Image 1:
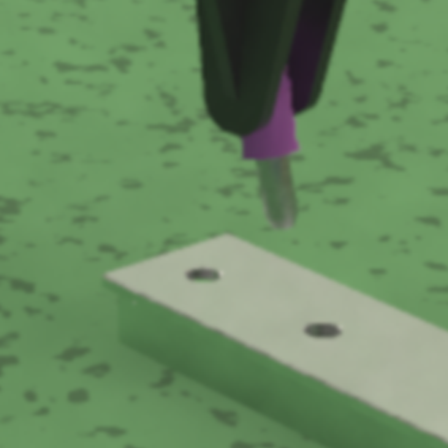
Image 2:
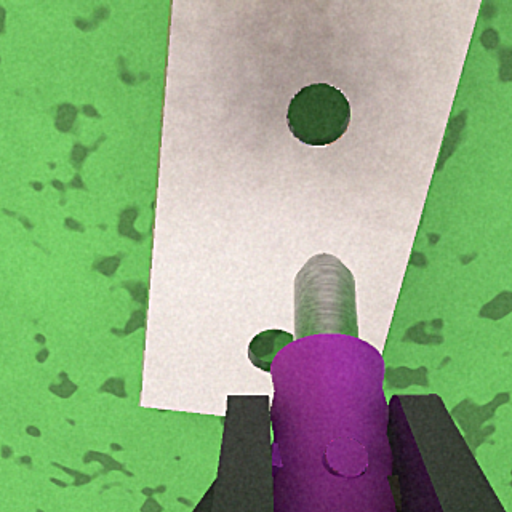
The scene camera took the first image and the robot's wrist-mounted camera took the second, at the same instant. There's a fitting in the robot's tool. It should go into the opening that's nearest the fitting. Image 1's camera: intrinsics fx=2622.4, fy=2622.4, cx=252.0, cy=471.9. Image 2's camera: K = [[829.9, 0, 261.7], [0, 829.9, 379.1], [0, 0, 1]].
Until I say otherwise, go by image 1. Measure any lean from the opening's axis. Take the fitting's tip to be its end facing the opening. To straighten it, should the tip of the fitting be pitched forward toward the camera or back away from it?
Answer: The tip should be pitched back away from the camera.

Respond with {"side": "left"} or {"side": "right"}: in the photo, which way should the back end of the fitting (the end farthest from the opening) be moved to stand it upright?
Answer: {"side": "right"}

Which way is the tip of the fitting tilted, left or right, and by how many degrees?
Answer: Right, 12 degrees

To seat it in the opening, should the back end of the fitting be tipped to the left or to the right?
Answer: right

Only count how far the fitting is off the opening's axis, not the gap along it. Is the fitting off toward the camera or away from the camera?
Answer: away from the camera

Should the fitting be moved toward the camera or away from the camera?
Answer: toward the camera

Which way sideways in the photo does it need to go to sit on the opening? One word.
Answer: right

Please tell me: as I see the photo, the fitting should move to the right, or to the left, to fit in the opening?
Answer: To the right
